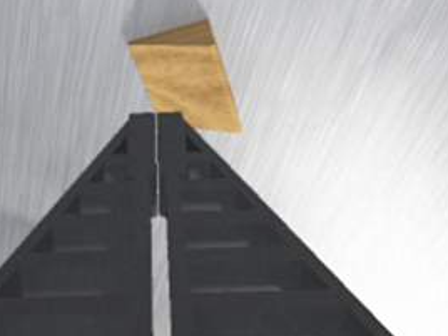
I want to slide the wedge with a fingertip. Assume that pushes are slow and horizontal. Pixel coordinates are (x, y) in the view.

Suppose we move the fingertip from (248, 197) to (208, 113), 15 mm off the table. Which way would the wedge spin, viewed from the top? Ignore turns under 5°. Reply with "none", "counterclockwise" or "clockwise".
none
